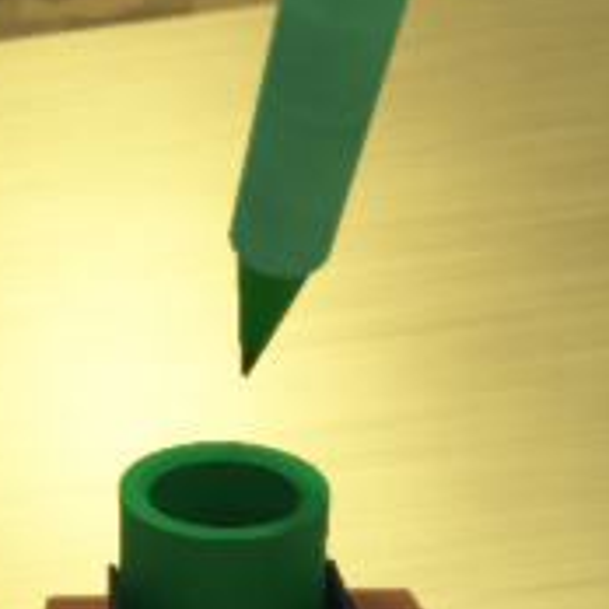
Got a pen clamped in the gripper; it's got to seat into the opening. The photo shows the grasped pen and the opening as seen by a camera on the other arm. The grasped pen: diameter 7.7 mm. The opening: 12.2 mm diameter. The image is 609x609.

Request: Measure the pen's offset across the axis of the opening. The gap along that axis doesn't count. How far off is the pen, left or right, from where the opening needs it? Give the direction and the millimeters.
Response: 1.4 mm right
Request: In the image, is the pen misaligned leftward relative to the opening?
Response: No
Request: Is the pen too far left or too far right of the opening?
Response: right
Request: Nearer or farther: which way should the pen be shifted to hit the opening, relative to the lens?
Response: Nearer
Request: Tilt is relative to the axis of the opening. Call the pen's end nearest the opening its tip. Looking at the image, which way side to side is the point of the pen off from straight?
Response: Left
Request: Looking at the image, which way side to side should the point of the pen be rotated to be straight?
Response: Right
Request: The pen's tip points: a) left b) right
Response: a
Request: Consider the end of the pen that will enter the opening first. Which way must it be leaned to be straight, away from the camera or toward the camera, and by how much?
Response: Toward the camera, 28°
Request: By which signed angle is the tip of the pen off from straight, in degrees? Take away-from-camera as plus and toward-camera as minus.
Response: +28°
